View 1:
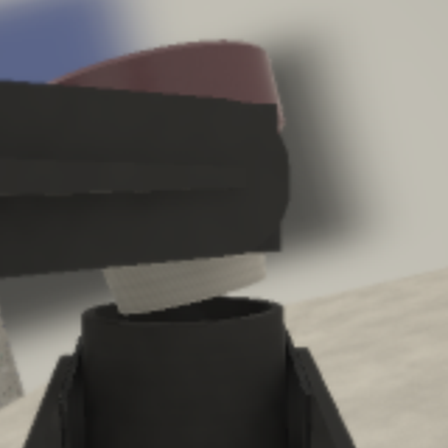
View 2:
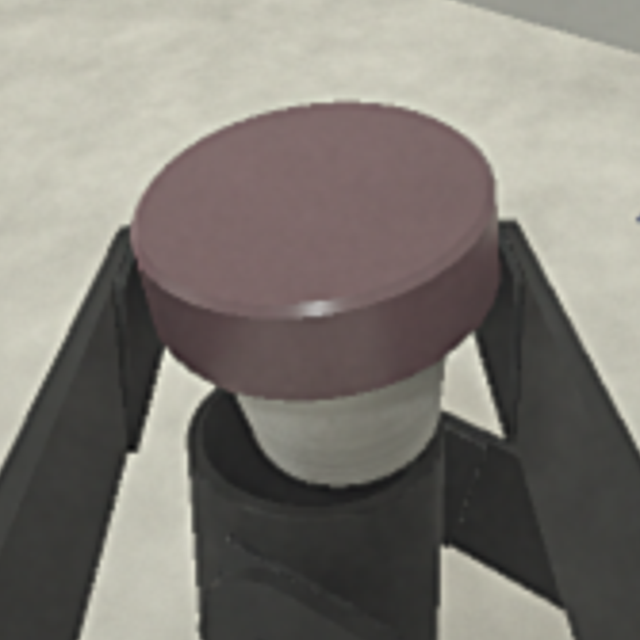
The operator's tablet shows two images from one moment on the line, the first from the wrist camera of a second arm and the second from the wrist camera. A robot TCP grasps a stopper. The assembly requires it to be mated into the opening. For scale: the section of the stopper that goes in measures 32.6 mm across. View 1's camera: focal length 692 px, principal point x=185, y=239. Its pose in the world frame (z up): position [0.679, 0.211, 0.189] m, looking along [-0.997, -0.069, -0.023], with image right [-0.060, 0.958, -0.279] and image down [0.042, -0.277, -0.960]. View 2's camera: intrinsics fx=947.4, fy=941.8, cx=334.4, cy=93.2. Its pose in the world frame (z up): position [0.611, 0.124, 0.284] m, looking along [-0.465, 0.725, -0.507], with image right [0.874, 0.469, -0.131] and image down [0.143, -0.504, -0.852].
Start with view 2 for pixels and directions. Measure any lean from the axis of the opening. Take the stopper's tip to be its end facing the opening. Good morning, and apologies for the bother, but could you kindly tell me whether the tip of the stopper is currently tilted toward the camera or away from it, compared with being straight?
Away

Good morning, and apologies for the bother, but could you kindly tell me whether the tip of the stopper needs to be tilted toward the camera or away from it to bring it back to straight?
Toward

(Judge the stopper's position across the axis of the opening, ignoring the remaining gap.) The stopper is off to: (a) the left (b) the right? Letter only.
b

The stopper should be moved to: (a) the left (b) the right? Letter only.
a

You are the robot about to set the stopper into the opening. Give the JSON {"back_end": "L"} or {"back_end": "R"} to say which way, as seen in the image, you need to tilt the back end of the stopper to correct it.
{"back_end": "R"}

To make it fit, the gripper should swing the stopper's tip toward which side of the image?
Left

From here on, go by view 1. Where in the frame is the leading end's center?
x=193, y=294

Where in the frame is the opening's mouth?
x=182, y=307

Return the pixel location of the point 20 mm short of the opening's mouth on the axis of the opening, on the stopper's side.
x=179, y=199

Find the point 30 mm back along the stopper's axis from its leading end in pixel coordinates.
x=152, y=130

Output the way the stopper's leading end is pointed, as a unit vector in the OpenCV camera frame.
[0.24, 0.97, 0.01]

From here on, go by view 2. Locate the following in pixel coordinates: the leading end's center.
x=346, y=407

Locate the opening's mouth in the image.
x=315, y=424

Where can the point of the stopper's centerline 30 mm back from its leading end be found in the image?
x=319, y=241

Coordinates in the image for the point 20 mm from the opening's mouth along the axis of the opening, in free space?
x=313, y=303

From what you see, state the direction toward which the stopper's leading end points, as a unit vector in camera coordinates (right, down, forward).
[0.12, 0.87, 0.47]

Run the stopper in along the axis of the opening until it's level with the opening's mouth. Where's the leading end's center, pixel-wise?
x=347, y=424

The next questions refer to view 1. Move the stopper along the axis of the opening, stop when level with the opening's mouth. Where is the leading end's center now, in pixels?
x=193, y=310
